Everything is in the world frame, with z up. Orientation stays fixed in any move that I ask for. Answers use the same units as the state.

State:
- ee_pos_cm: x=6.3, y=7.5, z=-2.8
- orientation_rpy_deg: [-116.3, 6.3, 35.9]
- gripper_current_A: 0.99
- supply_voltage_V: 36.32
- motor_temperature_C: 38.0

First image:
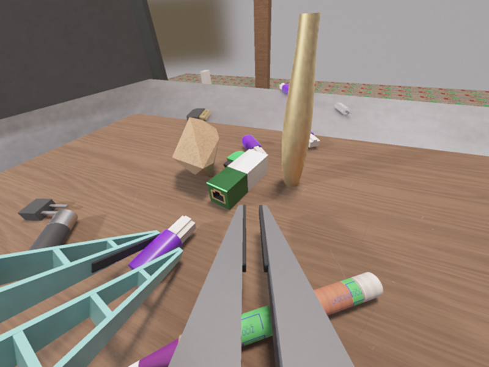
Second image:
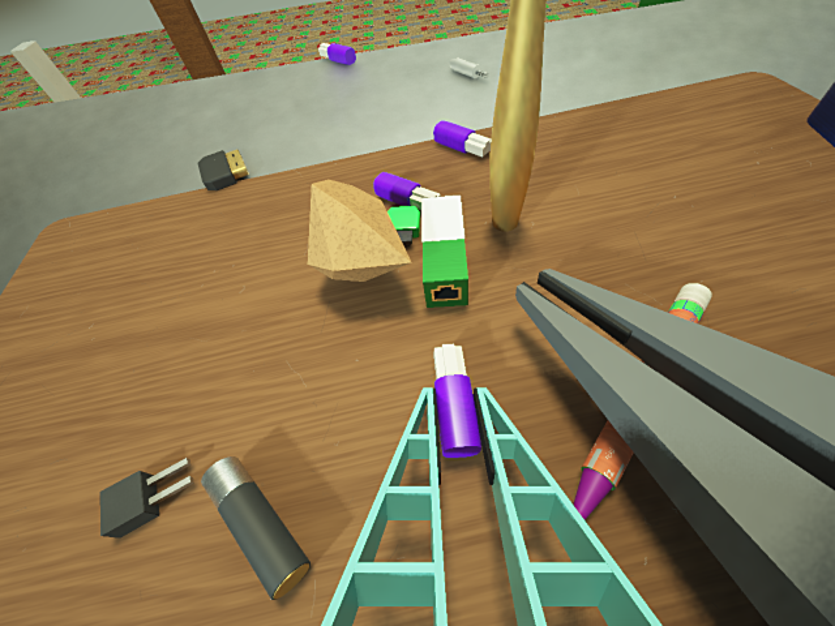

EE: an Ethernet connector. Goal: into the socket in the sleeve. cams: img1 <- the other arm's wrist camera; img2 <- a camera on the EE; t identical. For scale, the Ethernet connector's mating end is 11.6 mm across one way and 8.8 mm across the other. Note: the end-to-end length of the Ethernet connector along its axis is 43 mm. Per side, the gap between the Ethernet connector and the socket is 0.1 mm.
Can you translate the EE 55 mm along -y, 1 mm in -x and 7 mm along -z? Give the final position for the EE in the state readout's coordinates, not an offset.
x=6.2, y=2.0, z=-3.5
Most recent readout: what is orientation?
[-116.3, 6.3, 35.9]
